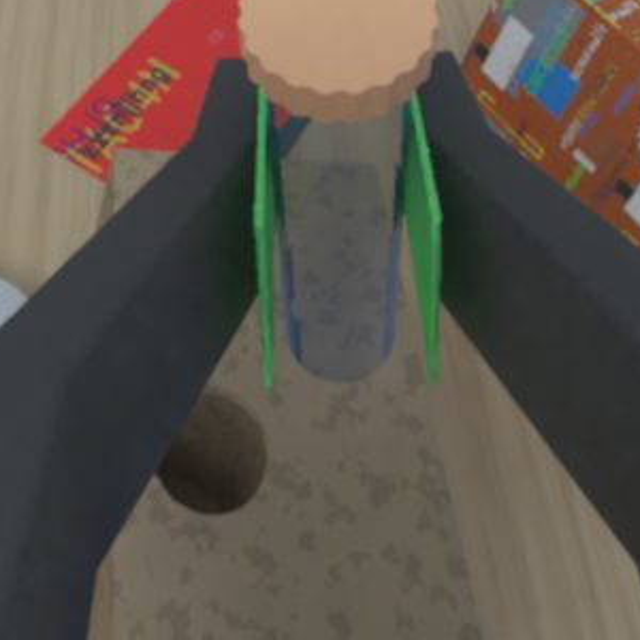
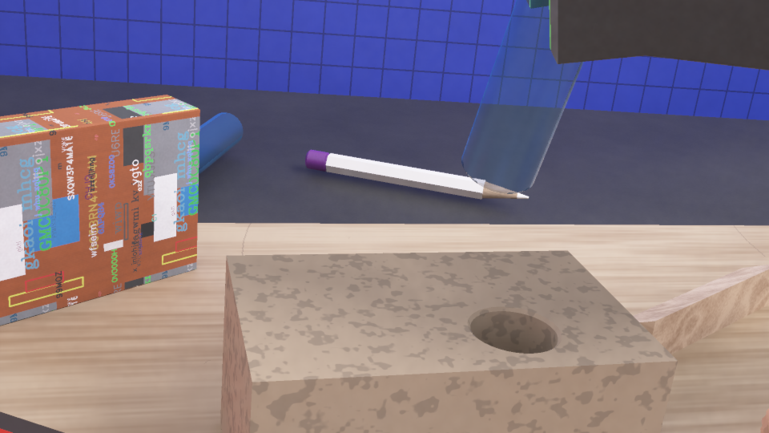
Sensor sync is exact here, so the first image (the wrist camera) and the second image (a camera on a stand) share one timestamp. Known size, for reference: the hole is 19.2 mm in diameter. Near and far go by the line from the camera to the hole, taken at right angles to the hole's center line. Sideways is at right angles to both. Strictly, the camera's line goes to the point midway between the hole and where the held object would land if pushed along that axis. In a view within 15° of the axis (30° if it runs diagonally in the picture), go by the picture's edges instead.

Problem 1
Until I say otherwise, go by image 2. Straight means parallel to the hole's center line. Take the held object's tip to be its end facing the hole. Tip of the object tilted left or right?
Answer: Left
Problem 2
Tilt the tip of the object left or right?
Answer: Right
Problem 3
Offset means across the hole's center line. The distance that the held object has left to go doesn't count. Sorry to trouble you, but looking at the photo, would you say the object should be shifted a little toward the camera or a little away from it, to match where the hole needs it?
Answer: toward
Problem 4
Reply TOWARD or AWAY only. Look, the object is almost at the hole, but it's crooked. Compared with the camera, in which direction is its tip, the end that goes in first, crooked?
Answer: AWAY
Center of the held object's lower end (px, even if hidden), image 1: (340, 329)
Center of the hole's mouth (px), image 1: (211, 449)
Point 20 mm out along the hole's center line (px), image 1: (237, 389)
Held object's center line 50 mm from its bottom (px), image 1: (338, 147)
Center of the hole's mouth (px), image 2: (514, 329)
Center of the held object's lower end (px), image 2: (496, 172)
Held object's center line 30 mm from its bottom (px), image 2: (542, 52)
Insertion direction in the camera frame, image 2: [-0.10, 0.92, 0.37]
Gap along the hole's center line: 31.2 mm
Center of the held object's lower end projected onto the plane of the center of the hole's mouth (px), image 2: (477, 299)
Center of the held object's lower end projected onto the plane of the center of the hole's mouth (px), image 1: (290, 426)
